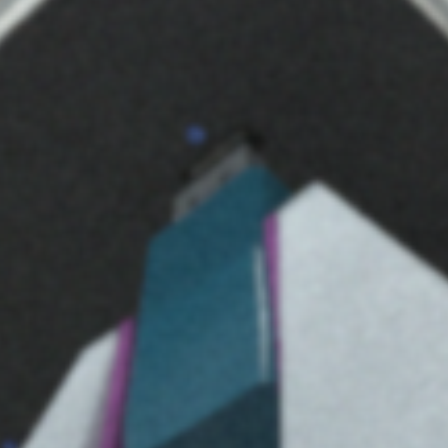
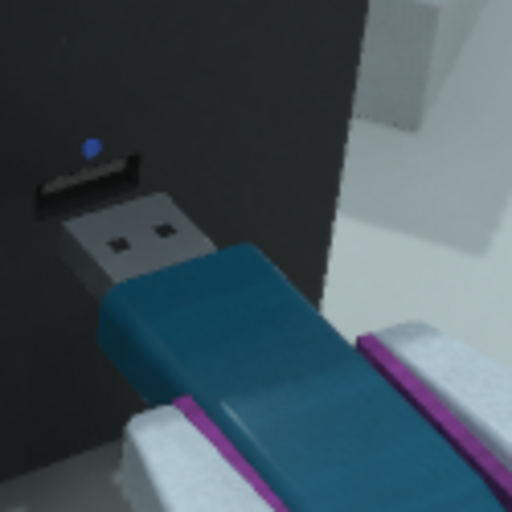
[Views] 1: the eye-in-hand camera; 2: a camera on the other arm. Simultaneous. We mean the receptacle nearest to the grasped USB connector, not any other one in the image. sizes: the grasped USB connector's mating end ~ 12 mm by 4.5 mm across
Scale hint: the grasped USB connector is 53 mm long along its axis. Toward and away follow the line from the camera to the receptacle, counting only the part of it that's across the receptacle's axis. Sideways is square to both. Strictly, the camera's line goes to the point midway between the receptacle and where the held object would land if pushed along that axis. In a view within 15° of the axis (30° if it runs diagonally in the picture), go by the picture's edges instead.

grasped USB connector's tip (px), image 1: (221, 181)
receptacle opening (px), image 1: (222, 159)
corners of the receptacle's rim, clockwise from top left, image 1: (176, 176), (243, 119), (269, 143), (202, 198)
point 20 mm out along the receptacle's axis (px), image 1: (223, 229)
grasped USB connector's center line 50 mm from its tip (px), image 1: (223, 430)
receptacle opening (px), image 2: (88, 187)
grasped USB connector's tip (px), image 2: (110, 222)
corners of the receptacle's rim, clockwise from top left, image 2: (36, 185), (141, 151), (138, 189), (34, 223)
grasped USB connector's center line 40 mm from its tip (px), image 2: (347, 484)
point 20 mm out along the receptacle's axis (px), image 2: (194, 304)
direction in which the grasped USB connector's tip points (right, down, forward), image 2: [-0.42, -0.54, 0.72]
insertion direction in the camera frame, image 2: [-0.42, -0.54, 0.72]
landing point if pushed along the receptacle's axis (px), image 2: (82, 191)
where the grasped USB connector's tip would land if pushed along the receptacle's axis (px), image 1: (221, 164)
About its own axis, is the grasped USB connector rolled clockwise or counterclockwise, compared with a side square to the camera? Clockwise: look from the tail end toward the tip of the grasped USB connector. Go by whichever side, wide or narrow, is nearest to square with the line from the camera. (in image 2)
clockwise
